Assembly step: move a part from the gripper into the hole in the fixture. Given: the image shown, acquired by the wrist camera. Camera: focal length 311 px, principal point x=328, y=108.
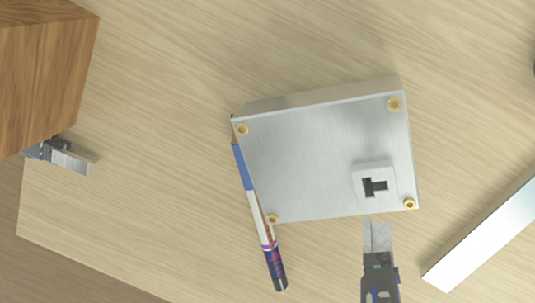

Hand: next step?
It's lined up and straight, so push it straight in.
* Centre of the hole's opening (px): x=375, y=187
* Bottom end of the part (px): x=377, y=226
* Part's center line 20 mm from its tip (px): x=379, y=267
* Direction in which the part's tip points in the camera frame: [0.10, -0.36, 0.93]
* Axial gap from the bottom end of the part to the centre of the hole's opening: 26.6 mm
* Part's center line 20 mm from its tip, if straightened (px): x=379, y=267
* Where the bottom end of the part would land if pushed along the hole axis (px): x=375, y=187
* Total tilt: 0°
